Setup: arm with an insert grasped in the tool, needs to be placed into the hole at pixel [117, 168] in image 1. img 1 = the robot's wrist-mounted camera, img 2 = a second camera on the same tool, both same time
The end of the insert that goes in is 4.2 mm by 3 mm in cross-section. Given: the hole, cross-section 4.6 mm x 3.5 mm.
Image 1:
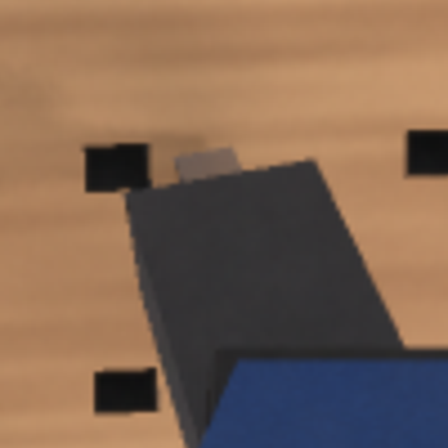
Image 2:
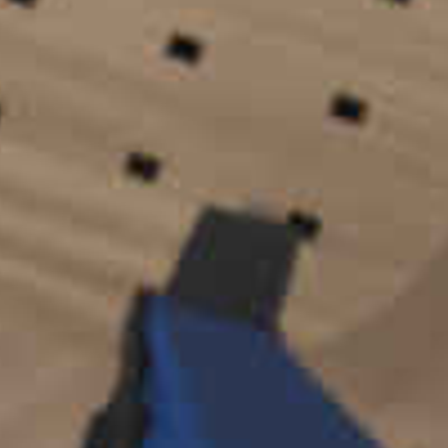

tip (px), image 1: (205, 171)
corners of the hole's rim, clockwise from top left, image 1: (83, 145), (150, 142), (151, 190), (85, 193)
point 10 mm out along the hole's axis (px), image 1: (127, 219)
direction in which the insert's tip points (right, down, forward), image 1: [-0.17, -0.43, 0.89]
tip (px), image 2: (259, 213)
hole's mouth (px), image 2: (302, 226)
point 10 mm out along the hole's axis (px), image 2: (298, 250)
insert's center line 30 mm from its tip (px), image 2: (227, 295)
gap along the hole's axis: 1.5 mm
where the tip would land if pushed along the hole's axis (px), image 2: (260, 210)
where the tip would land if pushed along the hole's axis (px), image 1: (203, 163)

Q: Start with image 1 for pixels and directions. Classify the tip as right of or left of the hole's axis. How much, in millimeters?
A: right, 5.9 mm

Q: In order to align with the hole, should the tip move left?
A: yes

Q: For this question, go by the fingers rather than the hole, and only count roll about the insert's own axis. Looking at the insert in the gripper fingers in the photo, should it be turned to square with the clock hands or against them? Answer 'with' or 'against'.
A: with

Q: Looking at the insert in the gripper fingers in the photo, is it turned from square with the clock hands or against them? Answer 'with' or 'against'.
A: against

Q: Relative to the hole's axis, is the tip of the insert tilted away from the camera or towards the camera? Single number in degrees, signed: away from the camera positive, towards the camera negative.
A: 1

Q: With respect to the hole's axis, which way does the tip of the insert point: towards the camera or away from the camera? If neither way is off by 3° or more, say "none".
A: none

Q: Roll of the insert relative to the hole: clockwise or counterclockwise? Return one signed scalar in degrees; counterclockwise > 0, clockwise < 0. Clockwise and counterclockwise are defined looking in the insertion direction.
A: 7

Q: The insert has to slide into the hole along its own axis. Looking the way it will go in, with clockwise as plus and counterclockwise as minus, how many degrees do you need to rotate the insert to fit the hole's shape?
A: +7°

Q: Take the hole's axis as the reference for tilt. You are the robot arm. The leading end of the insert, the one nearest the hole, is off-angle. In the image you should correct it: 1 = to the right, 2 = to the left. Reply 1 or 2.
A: 1

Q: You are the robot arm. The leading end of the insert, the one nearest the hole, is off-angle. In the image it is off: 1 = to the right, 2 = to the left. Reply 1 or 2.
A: 2

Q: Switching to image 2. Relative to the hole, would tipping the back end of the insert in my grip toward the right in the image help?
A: Yes

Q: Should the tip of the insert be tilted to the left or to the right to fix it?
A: The tip should be tilted to the left.
